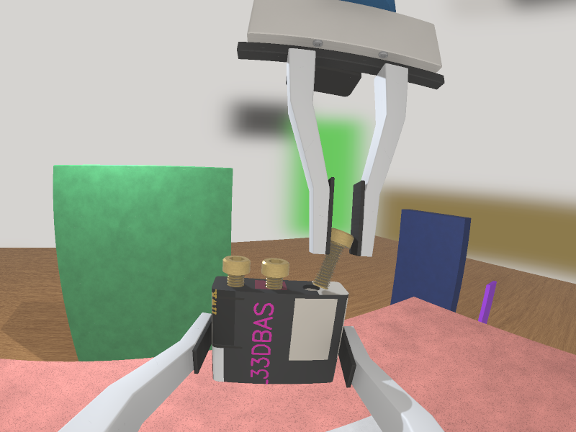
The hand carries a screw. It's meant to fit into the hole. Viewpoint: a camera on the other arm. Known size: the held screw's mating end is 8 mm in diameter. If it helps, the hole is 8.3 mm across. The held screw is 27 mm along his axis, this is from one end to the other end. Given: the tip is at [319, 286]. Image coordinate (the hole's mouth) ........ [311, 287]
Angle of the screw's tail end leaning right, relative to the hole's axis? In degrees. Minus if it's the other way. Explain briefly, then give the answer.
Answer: Tip at [319, 286]
20 mm back along its center line: [336, 245]
If it were straight, that would be at [324, 243]
The difference has a component of 12.3 px right
At about 2.23 px/mm, that's 12.3 / 2.23 = 5.5 mm
Its tail end leans asin(5.5 / 20) = 16° that way, so its tip points left
So: +16
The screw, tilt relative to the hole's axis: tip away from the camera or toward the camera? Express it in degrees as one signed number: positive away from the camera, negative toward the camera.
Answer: -14
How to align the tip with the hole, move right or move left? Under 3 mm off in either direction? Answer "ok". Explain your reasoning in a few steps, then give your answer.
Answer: Tip at [319, 286], hole at [311, 287]
Gap along the axis ≈ 2.2 mm
Pushed straight in, it lands at [319, 291]
Its miss has a component of 8.4 px right
Scale that way ≈ 2.17 px/mm
Offset = 8.4 / 2.17 = 3.9 mm
So: Left
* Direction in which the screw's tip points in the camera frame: [-0.38, 0.92, -0.12]
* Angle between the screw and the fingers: 18 deg
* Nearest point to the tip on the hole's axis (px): [311, 283]
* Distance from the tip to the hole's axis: 5.1 mm
